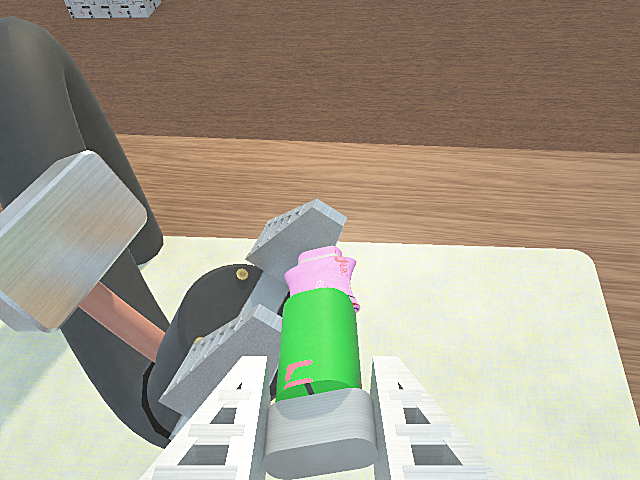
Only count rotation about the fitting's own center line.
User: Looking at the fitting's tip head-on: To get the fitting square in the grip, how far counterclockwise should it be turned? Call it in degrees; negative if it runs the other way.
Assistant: +16

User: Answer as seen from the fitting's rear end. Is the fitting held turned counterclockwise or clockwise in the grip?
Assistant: counterclockwise

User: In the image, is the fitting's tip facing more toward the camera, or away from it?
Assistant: away

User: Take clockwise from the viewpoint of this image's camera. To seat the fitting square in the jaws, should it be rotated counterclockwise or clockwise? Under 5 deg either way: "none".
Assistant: clockwise

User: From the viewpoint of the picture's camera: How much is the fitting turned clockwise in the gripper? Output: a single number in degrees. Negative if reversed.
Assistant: -16
